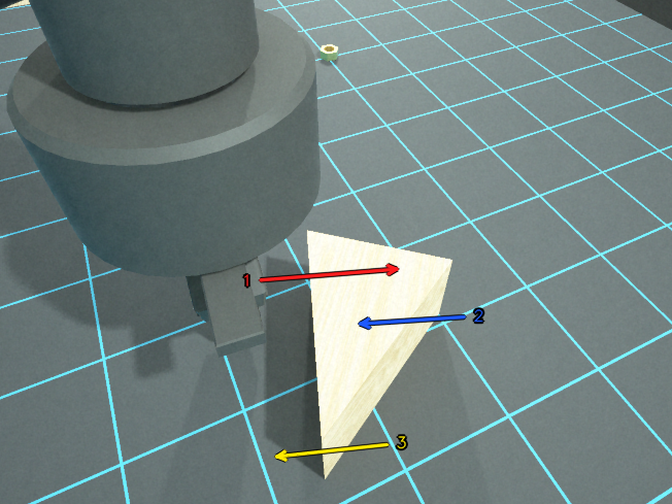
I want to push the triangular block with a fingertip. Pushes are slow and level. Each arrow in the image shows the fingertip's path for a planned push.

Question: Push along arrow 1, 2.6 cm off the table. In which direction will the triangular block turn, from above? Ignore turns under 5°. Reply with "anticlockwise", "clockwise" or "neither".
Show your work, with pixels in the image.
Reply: The push goes from (260, 280) to (396, 269).
In the image, it goes mostly right.
The center of mass is at (361, 325). Projected to the push's height, it's at (361, 318).
The push's line passes above the center of mass.
Pushing right, above the center of mass, turns it clockwise.
Answer: clockwise
